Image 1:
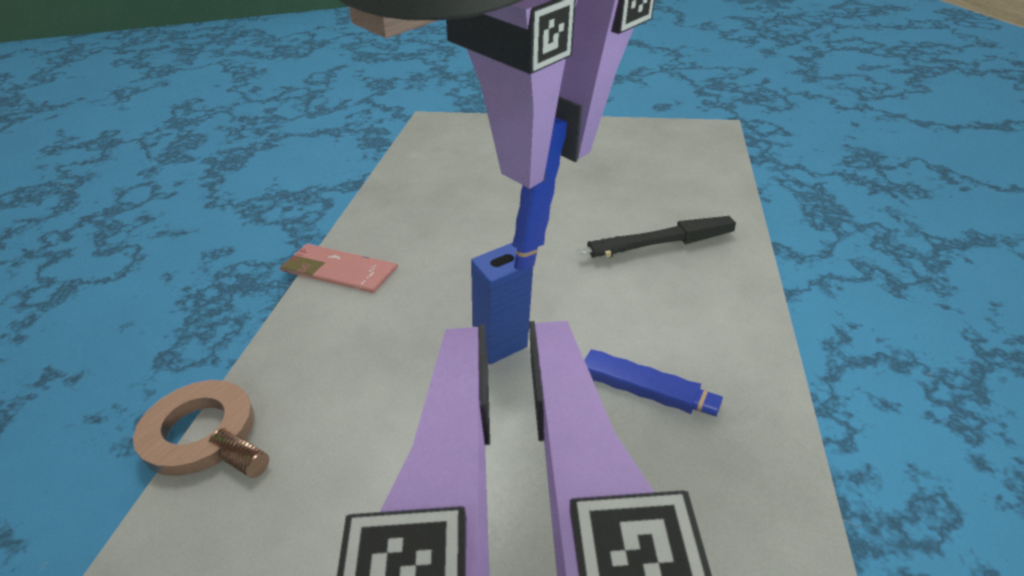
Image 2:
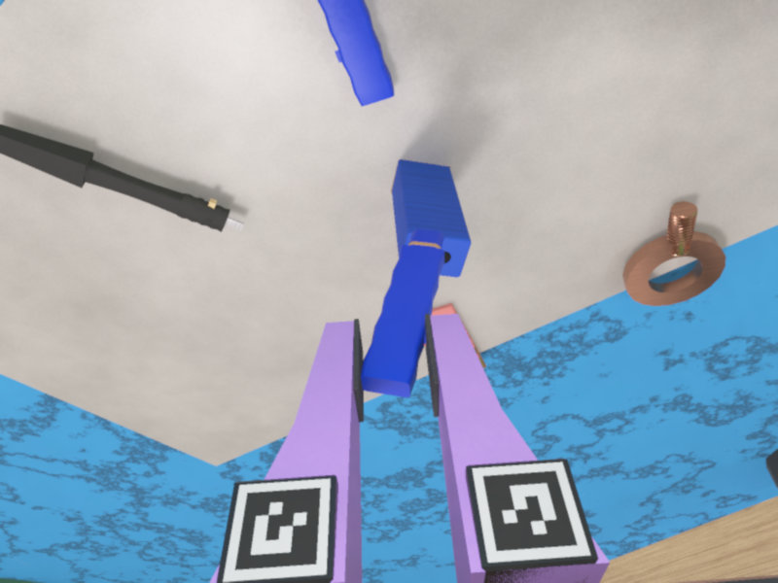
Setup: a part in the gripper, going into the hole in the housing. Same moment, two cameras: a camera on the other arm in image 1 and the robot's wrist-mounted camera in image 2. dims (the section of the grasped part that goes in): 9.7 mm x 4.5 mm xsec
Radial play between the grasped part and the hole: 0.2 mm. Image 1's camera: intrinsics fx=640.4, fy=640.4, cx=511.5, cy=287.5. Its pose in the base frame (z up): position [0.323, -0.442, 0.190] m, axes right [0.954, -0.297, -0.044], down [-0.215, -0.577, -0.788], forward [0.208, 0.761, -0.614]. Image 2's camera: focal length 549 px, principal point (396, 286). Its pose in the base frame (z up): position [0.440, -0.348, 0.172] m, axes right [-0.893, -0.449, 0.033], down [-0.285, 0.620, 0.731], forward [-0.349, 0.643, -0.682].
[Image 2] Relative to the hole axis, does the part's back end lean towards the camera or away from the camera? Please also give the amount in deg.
Away, 3°

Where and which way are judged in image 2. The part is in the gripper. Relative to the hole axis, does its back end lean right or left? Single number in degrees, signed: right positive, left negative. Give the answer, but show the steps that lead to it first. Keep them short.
Tip at (428, 235)
50 mm back along its center line: (389, 370)
If it were straight, that would be at (450, 358)
The difference has a component of 63.1 px left
At about 4.31 px/mm, that's 63.1 / 4.31 = 14.6 mm
Its back end leans asin(14.6 / 50) = 17° that way, so its tip points right
Answer: -17

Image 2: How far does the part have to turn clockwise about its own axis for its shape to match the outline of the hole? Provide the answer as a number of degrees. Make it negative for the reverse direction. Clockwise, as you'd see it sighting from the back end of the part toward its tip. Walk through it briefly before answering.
Across its tip, its midline runs from (413, 233) to (443, 236)
Matched to the hole, that would run from (413, 231) to (442, 239)
So it's rolled about 14° counterclockwise
Answer: +14

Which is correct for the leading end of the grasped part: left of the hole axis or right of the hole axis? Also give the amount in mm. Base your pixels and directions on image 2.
Left, 0.9 mm

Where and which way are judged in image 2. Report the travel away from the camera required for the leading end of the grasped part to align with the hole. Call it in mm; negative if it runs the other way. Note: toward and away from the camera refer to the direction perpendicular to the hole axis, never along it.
+9.4

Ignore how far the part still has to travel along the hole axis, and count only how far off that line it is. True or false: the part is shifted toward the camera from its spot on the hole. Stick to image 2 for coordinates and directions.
True
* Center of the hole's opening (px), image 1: (502, 260)
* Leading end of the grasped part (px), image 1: (524, 266)
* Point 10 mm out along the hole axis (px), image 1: (502, 240)
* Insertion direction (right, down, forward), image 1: [-0.03, 0.71, 0.70]
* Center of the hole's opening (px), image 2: (435, 256)
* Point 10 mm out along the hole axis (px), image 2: (439, 276)
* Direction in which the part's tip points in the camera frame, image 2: [0.22, -0.70, 0.68]
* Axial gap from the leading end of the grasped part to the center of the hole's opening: 1.5 mm
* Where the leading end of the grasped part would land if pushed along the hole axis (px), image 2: (427, 232)
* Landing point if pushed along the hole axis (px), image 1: (524, 269)

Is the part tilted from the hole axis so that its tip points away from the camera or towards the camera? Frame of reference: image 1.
Towards

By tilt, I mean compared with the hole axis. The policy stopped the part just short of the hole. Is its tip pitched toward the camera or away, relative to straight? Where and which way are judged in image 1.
Its tip is pitched toward the camera.
